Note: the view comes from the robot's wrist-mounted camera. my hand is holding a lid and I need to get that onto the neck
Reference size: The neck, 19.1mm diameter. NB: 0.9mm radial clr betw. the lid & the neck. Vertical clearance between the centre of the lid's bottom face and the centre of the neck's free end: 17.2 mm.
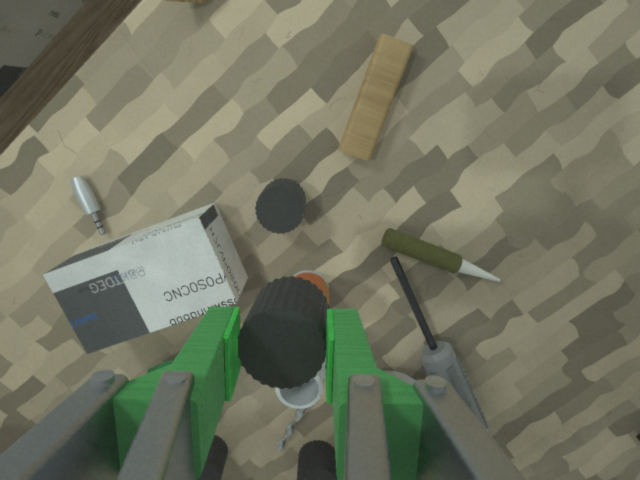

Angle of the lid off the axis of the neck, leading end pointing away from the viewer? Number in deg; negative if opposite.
0
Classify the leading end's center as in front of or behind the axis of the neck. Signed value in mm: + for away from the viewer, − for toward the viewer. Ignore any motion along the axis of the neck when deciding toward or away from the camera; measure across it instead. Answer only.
-41
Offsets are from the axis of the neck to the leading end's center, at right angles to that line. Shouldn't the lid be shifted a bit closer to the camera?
No
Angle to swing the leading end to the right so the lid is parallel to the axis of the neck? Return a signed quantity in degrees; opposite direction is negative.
-3
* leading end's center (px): (291, 311)
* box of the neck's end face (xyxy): [275, 367, 322, 409]
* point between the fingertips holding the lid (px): (283, 337)
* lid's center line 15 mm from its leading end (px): (285, 332)
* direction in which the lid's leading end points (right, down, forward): [0.07, -0.28, 0.96]
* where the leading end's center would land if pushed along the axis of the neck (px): (294, 292)
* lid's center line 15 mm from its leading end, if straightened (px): (288, 332)
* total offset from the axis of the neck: 41 mm
